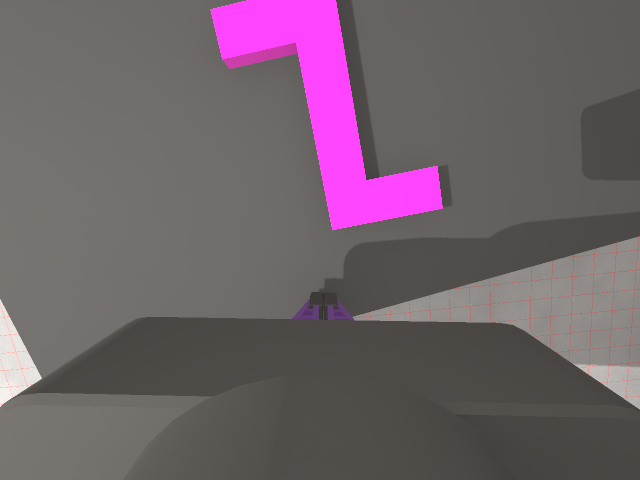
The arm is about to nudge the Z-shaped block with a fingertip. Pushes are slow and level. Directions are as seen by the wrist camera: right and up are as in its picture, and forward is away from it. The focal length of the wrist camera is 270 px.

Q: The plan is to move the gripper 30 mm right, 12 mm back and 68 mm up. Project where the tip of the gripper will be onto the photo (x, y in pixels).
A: [381, 178]

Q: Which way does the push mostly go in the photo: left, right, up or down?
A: up

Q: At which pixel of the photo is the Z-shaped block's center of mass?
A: [332, 116]

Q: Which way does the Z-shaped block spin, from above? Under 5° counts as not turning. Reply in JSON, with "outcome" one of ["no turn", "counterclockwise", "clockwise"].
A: {"outcome": "counterclockwise"}
